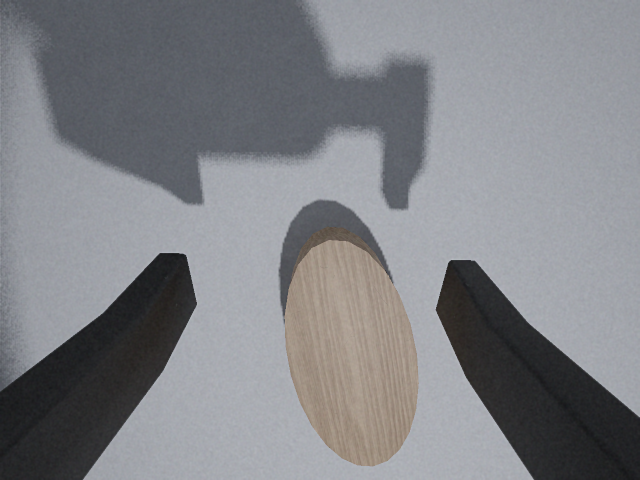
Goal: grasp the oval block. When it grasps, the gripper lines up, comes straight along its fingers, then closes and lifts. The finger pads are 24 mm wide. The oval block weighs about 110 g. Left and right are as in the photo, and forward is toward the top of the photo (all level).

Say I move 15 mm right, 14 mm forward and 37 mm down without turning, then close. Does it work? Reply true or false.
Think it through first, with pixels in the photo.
Open fingertips: (252, 222) and (446, 227)
Their height above the table: 22 mm
Way in: clear.
The fingers overlap it by 9 mm from their tips.
They meet a corner or a slope.
That's too steep for friction to hold.
Answer: false

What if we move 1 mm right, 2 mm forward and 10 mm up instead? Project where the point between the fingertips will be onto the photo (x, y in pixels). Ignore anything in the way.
(319, 289)

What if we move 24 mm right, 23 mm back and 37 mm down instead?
(366, 298)
